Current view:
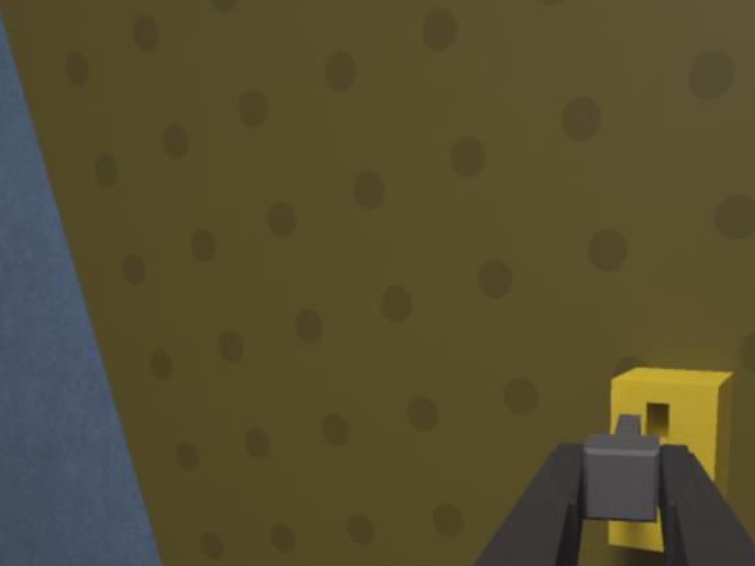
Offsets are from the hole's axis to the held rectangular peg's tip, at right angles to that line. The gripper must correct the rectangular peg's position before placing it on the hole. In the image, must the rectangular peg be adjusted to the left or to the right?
To the right

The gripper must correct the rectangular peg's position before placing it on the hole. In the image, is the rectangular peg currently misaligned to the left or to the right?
To the left

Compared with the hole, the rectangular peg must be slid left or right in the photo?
Right

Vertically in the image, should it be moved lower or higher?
Higher

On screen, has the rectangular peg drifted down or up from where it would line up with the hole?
Down

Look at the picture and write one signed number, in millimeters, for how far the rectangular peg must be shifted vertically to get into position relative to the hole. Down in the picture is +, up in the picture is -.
-1 mm

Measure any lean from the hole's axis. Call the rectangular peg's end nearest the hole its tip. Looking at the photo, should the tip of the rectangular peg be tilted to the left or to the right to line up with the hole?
To the right.

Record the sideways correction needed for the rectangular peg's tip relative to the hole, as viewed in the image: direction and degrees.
Right, 14°

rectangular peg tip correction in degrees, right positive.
14
